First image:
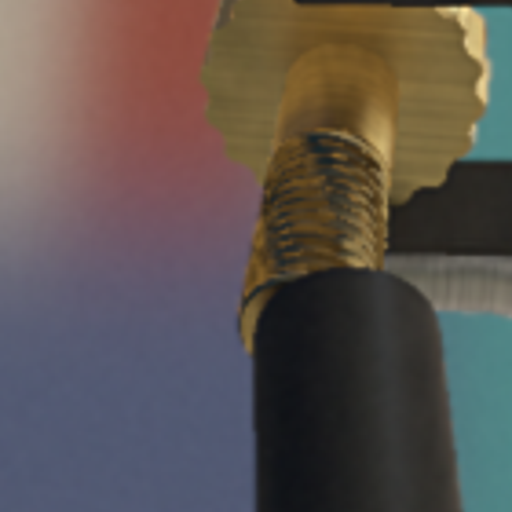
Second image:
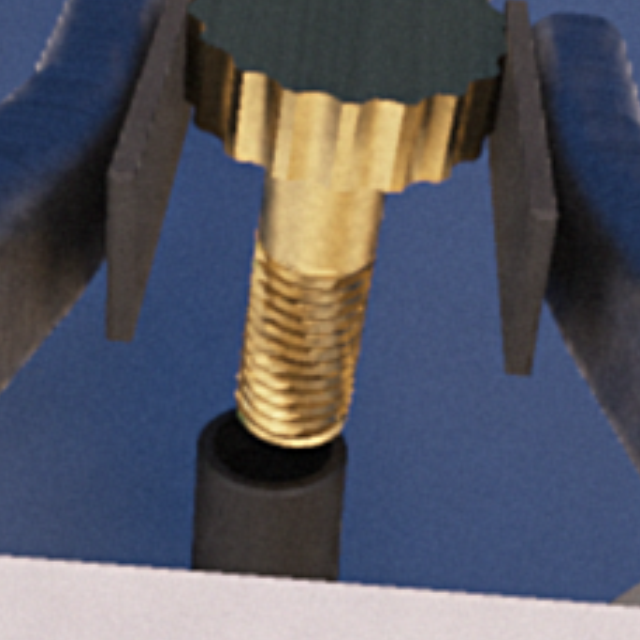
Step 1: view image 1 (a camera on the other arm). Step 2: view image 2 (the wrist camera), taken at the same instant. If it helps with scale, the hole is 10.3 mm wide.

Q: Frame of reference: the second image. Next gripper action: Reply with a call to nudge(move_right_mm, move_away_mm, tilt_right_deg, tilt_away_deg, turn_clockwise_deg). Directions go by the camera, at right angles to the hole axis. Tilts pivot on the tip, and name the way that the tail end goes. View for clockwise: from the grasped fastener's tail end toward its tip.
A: nudge(-1.3, -2.8, -3, 7, 0)
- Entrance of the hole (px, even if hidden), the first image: x=346, y=335
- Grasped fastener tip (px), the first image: x=305, y=332
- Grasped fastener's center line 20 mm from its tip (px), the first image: x=329, y=175
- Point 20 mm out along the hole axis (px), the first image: x=335, y=163
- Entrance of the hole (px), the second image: x=272, y=444
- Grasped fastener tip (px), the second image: x=291, y=409
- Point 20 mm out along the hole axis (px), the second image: x=288, y=243
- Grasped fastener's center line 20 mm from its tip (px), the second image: x=319, y=227
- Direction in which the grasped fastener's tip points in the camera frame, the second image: [-0.15, 0.80, 0.58]
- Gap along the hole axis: 2 mm
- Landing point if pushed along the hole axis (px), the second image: x=290, y=425
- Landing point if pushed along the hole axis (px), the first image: x=305, y=348
